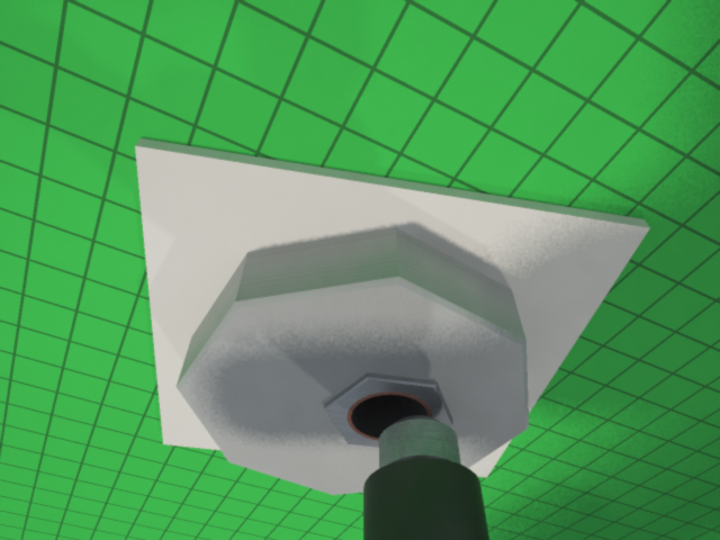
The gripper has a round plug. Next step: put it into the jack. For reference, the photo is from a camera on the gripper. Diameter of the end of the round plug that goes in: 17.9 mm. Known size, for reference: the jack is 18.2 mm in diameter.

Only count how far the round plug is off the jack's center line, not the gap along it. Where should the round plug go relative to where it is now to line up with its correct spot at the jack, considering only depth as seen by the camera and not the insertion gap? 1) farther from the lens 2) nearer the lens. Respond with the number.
2
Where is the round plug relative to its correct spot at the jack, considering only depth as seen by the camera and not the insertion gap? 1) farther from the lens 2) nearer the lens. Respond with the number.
1
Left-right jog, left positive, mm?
6.3 mm
